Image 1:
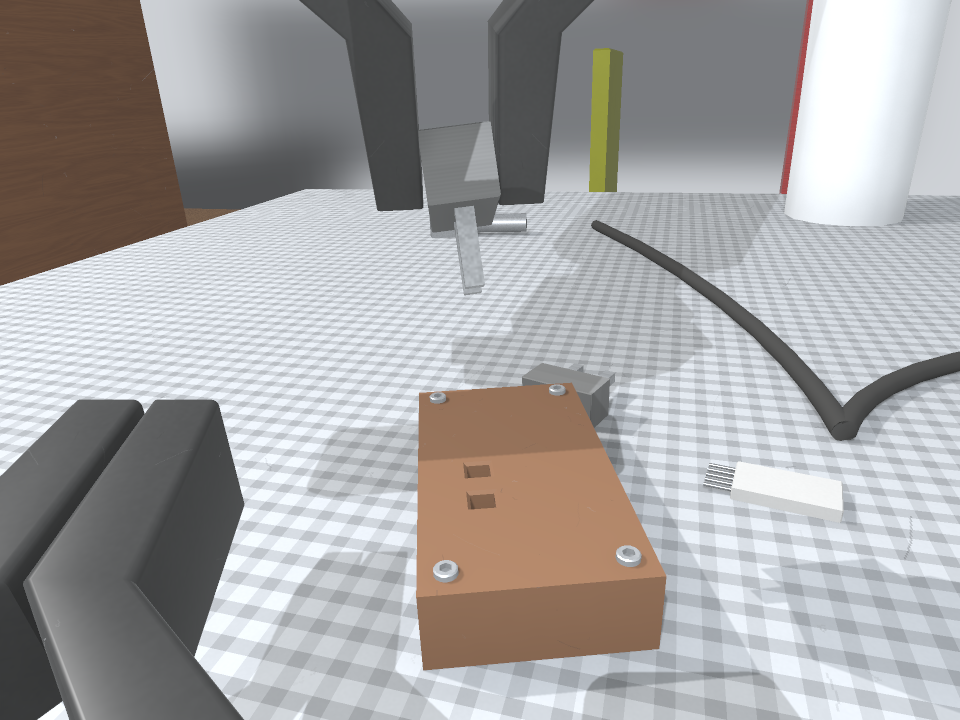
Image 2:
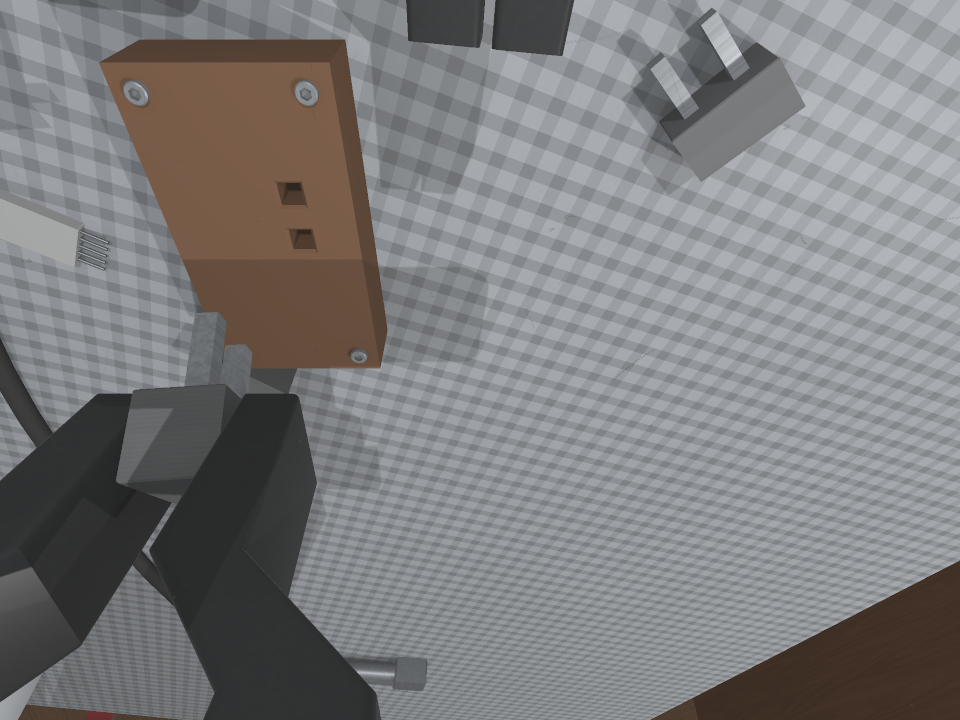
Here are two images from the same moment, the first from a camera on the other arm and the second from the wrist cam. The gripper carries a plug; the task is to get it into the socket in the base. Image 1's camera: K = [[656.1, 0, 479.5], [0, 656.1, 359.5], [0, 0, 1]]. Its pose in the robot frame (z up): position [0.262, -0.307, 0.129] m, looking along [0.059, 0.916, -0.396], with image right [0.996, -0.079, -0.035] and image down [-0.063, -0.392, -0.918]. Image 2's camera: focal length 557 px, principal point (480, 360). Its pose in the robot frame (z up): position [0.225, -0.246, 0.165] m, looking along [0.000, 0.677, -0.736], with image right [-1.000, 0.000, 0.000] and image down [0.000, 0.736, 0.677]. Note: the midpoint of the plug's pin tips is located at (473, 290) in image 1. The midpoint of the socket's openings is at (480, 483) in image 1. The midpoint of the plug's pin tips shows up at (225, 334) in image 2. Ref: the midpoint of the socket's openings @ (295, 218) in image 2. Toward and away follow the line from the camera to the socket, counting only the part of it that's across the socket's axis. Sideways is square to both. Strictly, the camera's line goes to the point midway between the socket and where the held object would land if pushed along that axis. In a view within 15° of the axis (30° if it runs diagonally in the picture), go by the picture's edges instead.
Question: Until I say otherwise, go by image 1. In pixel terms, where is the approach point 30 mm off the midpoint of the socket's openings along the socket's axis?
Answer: (475, 362)
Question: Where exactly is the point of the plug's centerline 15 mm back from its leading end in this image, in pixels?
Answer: (463, 214)
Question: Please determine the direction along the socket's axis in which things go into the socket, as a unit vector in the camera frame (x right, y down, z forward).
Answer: [0.03, 0.92, 0.40]
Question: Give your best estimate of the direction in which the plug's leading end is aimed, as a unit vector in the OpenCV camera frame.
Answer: [0.14, 0.99, 0.01]
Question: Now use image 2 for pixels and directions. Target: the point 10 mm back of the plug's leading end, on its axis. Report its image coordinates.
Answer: (219, 387)
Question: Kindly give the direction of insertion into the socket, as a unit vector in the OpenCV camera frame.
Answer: [0.00, -0.68, 0.74]
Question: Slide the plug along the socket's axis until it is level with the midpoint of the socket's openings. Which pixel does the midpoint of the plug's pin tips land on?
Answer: (292, 206)
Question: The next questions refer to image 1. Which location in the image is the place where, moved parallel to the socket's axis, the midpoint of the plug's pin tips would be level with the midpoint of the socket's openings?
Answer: (481, 491)
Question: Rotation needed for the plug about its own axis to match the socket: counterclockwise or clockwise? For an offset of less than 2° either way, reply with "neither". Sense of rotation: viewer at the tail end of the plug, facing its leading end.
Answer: neither
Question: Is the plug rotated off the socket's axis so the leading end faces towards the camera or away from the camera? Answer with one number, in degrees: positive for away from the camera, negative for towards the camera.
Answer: -23
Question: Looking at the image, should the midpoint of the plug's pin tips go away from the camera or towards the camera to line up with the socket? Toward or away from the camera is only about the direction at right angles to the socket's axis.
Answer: away
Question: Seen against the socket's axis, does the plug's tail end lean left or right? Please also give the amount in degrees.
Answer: 6° left
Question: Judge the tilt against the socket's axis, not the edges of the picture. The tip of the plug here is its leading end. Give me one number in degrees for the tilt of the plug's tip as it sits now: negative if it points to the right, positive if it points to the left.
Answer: -6°
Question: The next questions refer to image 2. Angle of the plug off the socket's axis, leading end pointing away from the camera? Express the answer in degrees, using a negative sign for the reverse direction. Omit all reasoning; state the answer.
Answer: -17
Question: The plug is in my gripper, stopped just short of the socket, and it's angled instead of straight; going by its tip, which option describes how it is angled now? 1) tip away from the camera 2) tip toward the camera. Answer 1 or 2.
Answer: 2
